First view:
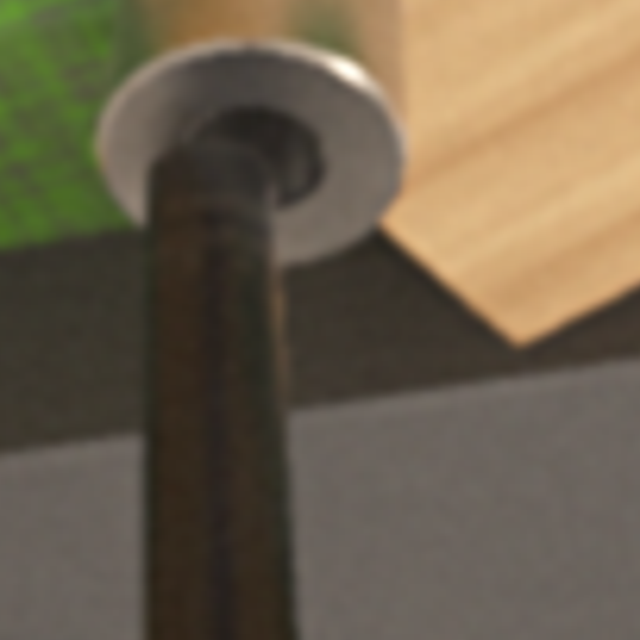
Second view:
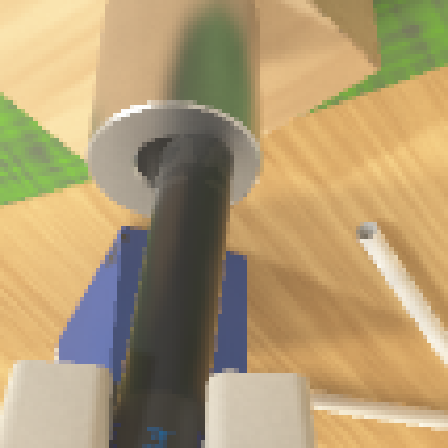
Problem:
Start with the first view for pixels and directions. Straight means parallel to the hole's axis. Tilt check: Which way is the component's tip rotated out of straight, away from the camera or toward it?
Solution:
The tip is rotated 4° toward the camera.
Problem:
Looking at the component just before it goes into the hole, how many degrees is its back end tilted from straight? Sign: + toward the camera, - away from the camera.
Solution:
-4°
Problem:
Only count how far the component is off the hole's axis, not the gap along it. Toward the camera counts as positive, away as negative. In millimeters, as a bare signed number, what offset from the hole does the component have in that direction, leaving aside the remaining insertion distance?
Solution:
-2
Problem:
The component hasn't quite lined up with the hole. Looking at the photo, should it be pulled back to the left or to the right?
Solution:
It should be pulled back to the right.
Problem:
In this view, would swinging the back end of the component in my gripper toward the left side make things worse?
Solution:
No
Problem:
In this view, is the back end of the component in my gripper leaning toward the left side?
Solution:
No
